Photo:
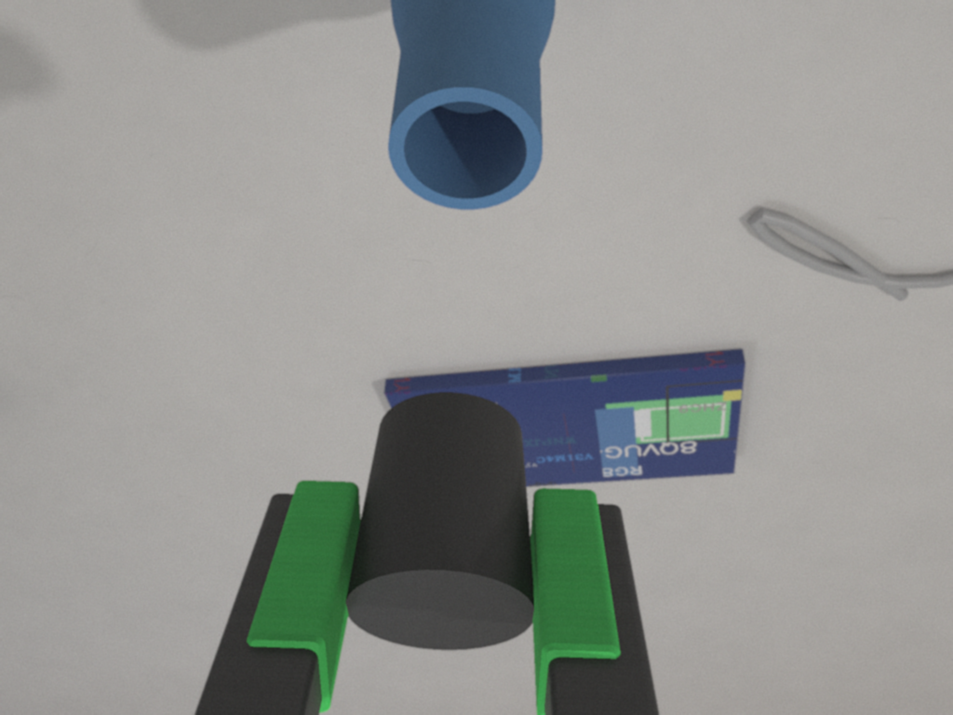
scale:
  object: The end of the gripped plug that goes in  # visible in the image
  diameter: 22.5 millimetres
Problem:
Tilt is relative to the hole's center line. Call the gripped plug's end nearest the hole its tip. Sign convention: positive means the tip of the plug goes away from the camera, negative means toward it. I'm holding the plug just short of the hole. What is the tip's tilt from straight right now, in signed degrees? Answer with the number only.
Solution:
3
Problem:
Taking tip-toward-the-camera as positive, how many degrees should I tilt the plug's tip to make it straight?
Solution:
3 degrees
